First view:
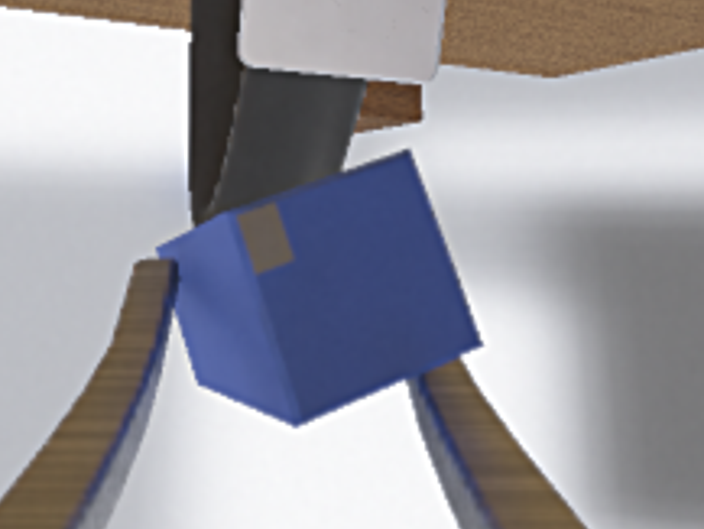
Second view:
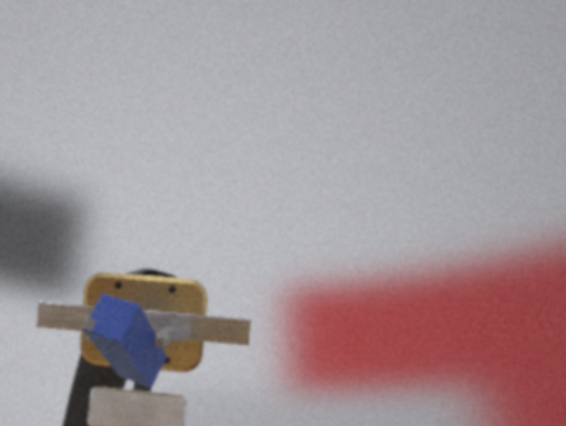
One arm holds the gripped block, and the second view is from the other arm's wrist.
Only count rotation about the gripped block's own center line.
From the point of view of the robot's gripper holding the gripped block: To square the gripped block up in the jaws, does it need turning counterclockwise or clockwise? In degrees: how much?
20° clockwise

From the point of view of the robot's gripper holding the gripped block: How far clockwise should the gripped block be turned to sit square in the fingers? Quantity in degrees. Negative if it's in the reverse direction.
20

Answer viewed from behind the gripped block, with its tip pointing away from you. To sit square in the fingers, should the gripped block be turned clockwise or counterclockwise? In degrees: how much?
20° clockwise

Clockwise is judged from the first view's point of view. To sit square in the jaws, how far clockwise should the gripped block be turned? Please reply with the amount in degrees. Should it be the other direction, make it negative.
20

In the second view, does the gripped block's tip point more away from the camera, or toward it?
Toward
